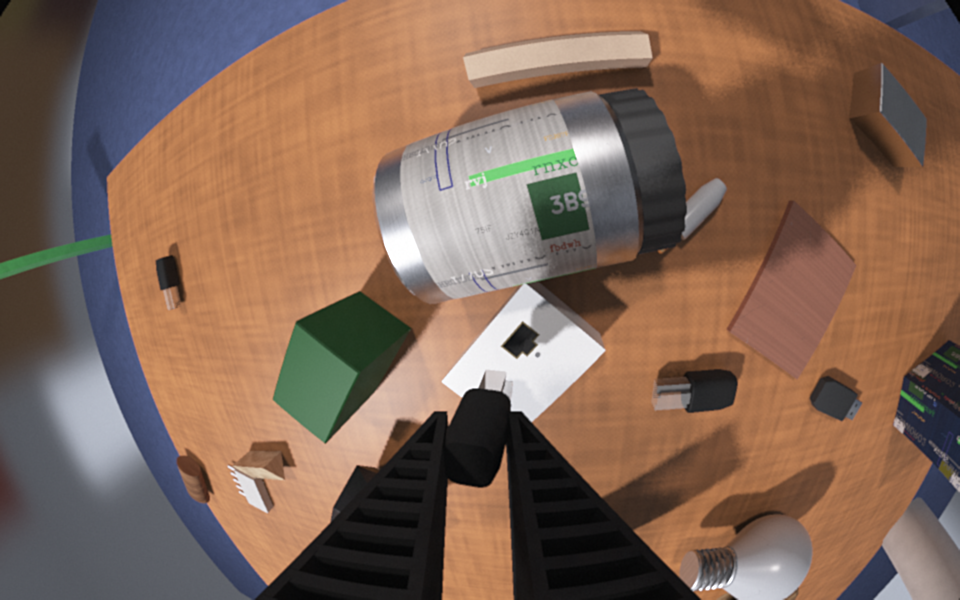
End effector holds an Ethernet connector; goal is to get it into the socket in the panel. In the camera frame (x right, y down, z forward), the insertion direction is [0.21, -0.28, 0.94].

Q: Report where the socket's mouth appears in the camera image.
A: (519, 340)
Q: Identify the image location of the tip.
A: (495, 385)
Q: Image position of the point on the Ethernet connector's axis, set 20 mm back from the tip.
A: (483, 422)
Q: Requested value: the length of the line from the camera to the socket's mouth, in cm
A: 12.6 cm
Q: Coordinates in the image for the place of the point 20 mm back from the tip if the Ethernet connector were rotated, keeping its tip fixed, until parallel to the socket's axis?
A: (483, 420)
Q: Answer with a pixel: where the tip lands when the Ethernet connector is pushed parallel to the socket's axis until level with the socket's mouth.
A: (504, 360)
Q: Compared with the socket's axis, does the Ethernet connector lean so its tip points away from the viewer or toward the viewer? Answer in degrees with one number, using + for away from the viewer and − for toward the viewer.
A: -2.4
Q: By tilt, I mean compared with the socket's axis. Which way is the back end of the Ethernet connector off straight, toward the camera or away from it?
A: Away from the camera, by 2.4°.
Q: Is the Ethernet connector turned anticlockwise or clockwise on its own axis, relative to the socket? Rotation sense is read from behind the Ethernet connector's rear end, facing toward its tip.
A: Anticlockwise
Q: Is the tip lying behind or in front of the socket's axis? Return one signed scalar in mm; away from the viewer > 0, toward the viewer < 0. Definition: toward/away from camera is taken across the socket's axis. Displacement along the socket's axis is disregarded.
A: 9.3
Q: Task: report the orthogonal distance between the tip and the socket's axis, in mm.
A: 9.8 mm
